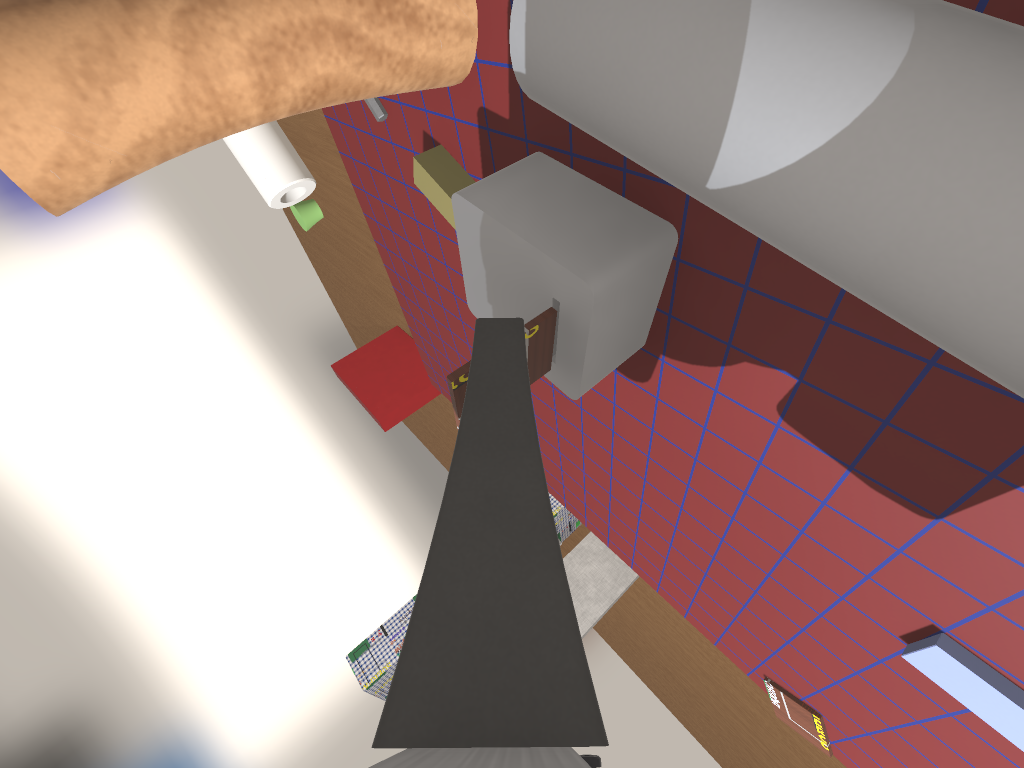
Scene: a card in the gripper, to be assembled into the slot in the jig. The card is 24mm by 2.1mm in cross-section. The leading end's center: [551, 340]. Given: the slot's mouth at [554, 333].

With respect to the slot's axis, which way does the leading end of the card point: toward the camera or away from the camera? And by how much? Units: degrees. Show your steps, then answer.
Leading end at [551, 340]
30 mm back along its center line: [461, 403]
If it were straight, that would be at [461, 405]
The difference has a component of 0.3 px toward the camera
At about 1.06 px/mm, that's 0.3 / 1.06 = 0.3 mm
Its back end leans asin(0.3 / 30) = 1° that way, so its leading end points away from the camera
Final answer: Away, 1°
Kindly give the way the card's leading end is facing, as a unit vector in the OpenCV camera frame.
[0.75, -0.54, 0.38]
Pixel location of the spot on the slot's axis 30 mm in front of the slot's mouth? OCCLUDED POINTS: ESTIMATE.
[464, 396]
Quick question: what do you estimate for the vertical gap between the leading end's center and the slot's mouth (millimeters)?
1.6 mm
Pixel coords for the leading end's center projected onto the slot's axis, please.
[549, 336]
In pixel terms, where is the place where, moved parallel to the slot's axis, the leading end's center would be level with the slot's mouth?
[556, 337]
